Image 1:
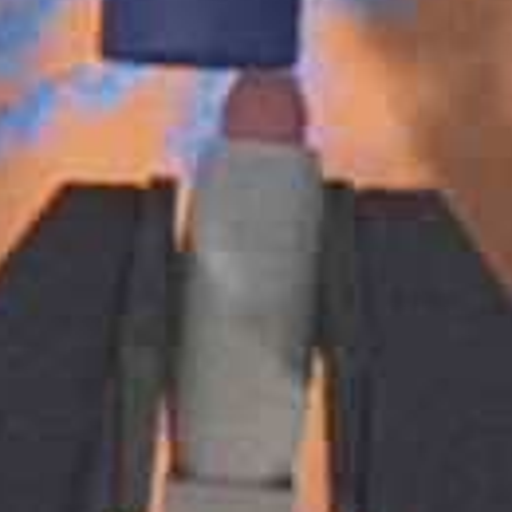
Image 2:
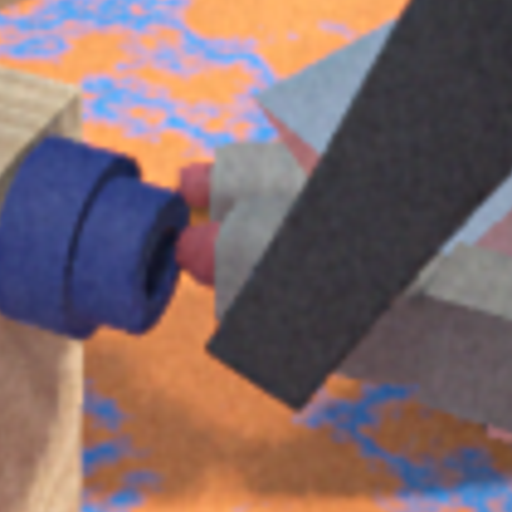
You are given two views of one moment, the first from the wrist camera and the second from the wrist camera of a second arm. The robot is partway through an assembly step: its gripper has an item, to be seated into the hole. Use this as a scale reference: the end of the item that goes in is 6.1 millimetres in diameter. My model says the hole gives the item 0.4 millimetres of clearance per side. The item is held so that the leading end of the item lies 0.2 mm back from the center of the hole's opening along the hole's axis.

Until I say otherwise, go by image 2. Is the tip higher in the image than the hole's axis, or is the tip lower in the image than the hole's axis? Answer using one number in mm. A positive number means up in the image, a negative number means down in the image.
2.2

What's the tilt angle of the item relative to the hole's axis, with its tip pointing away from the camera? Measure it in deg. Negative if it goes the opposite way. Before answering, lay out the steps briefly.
If it were straight, the item would be seen about 72° from end-on
It's seen about 69° from end-on
Its tail end leans 72 - 69 = 3° towards the camera, so its tip points away from the camera
Answer: 3

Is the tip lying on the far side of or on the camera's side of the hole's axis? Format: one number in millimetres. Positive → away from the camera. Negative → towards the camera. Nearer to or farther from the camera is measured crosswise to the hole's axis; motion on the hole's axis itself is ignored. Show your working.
Image 2: tip at (185, 246), hole at (161, 264)
Image 1: tip at (268, 72), hole at (197, 64)
Let g be the gap along the axis, d the offset away from image 2's camera, and s the offset downward in image 2
s ≈ -2.2 mm
In image 2 it looks 1.7 mm out along the axis: 0.95 g + 0.33 d = 1.7
In image 1 it looks 4.9 mm across the axis (right is positive): 0.78 d - 0.63 s = 4.9
Solving: g = 0.2 mm, d = 4.5 mm
Answer: 4.5
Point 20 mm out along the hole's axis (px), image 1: (176, 379)
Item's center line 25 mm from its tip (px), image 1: (231, 467)
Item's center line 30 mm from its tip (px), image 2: (488, 337)
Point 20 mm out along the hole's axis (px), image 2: (366, 325)
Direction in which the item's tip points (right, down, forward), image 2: [-0.89, -0.23, 0.40]
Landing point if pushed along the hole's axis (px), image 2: (183, 246)
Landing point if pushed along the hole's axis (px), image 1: (268, 69)
